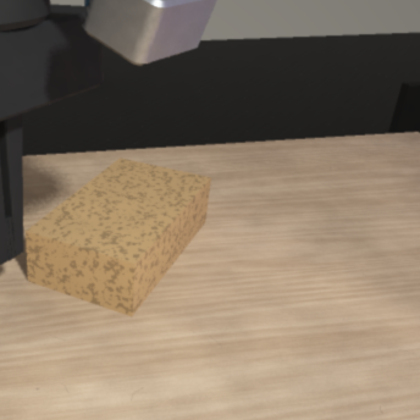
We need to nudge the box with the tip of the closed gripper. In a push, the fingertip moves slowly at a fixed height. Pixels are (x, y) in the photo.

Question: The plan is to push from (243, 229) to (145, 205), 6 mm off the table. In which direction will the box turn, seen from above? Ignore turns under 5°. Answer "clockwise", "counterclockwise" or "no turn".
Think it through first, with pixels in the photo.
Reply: In the photo, it goes mostly left.
The center of mass is at (125, 226). Projected to the push's height, it's at (124, 241).
The push's line passes above the center of mass.
Pushing left, above the center of mass, turns it counterclockwise.
Answer: counterclockwise
